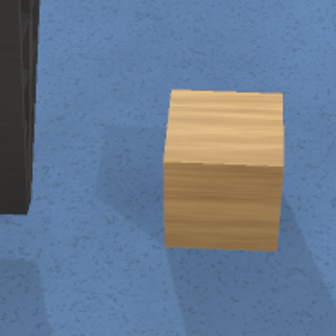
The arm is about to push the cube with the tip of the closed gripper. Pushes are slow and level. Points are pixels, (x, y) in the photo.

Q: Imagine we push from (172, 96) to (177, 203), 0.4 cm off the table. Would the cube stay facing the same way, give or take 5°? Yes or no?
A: No
